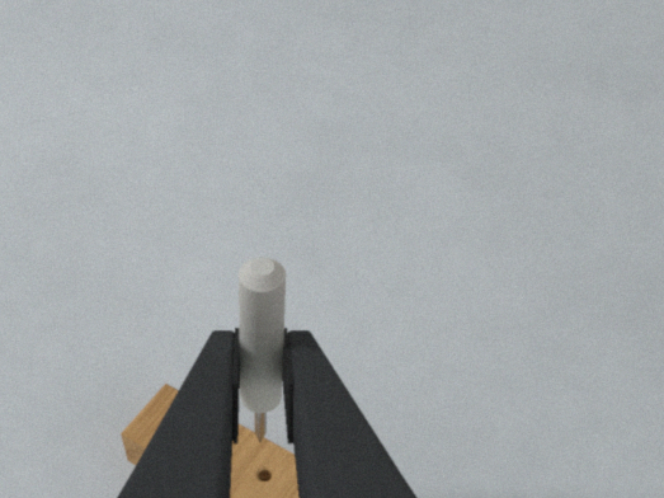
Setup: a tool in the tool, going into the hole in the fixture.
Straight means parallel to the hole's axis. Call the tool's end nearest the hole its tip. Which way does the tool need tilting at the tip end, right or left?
Right

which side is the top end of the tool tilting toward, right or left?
right

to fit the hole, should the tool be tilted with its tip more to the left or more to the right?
right

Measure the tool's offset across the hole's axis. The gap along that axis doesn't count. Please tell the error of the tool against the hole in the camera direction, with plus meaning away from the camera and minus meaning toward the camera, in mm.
+1.3 mm

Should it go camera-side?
Yes.

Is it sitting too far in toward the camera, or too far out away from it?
Too far out away from it
